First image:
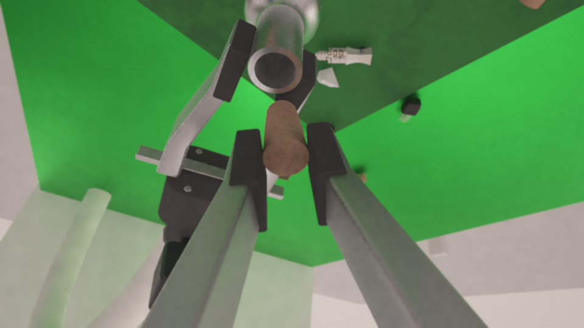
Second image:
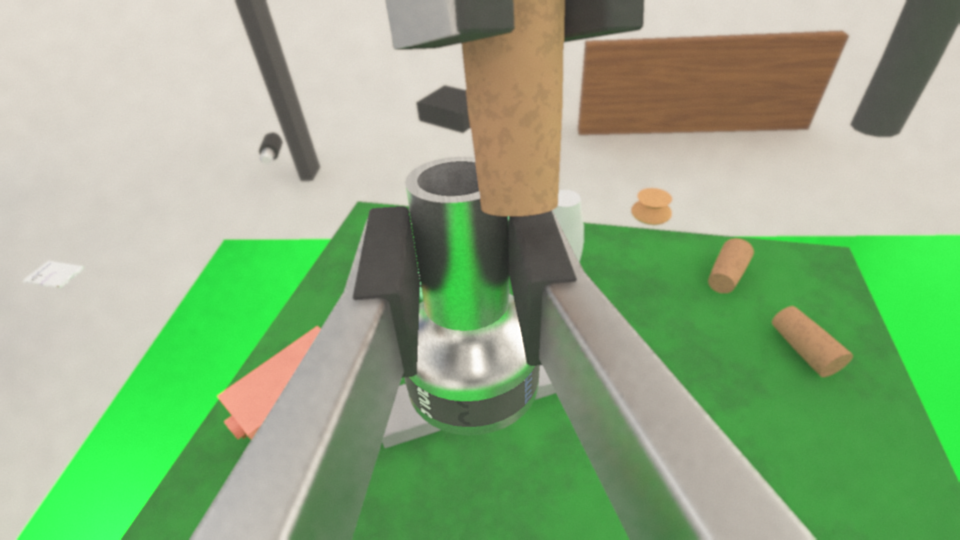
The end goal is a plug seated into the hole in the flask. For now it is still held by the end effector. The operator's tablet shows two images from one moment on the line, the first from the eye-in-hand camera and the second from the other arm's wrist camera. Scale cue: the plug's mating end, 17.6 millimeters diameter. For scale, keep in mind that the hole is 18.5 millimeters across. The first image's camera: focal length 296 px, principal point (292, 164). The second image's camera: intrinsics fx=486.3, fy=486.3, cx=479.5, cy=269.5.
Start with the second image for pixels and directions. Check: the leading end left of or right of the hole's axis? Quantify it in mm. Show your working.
Leading end at (519, 206), hole at (456, 177)
Gap along the axis ≈ 2.2 mm
Pushed straight in, it lands at (519, 215)
Its miss has a component of 61.3 px right
Scale that way ≈ 4.56 px/mm
Offset = 61.3 / 4.56 = 13.4 mm
So: Right, 13.4 mm
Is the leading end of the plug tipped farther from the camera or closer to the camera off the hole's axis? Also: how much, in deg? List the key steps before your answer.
If it were straight, the plug would be seen about 61° from end-on
It's seen about 76° from end-on
Its tail end leans 76 - 61 = 15° farther from the camera, so its leading end points closer to the camera
So: Closer, 15°
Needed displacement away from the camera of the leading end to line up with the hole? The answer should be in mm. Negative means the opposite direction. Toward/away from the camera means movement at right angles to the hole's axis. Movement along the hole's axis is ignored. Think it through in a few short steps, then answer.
The second image: leading end at (519, 206), hole at (456, 177)
The first image: leading end at (281, 114), hole at (275, 71)
Let g be the gap along the axis, d the offset away from the second image's camera, and s the offset to the right in the second image
s ≈ 13.4 mm
In the second image it looks -6.6 mm out along the axis: 0.9 g + 0.43 d - 0.03 s = -6.6
In the first image it looks 19.7 mm out along the axis: 0.57 g - 0.77 d + 0.29 s = 19.7
Solving: g = 2.2 mm, d = -18.9 mm
So: 18.9
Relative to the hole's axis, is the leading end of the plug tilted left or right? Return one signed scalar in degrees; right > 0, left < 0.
1
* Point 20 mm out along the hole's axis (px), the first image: (271, 101)
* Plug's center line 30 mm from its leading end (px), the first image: (285, 148)
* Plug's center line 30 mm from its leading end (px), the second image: (512, 42)
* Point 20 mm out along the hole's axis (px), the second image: (449, 90)
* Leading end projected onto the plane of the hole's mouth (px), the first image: (282, 111)
